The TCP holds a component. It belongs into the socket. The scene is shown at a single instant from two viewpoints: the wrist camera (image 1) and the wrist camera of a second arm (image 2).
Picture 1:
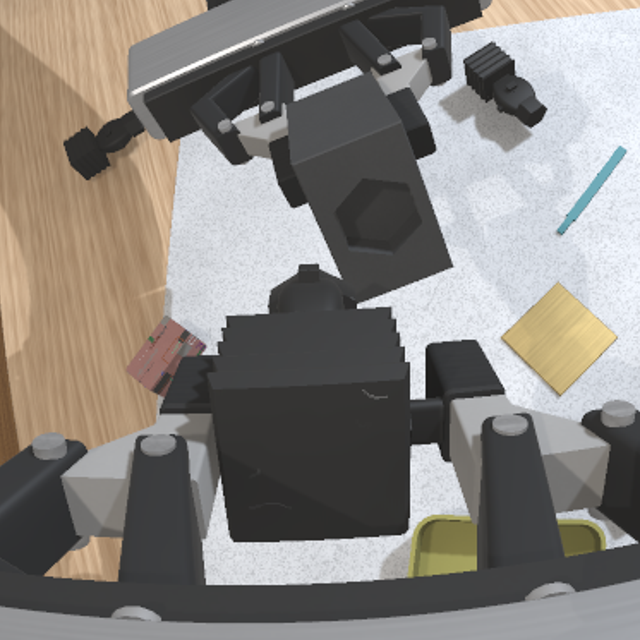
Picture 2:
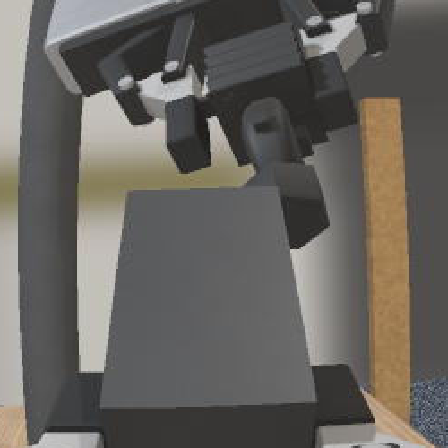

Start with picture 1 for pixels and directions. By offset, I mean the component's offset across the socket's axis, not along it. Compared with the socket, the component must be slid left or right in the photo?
Right
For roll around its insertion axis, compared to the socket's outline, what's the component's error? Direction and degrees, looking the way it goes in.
Clockwise 19°
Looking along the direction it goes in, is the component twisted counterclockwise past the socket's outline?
No.
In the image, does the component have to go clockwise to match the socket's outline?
No.
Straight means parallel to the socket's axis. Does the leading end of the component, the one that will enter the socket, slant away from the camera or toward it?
away
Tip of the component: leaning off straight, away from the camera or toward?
Away
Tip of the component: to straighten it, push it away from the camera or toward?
Toward
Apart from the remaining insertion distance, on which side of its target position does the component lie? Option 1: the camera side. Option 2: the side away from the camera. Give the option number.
2
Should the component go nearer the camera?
Yes
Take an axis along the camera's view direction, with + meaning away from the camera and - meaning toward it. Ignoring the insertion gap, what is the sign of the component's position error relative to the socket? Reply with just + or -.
+
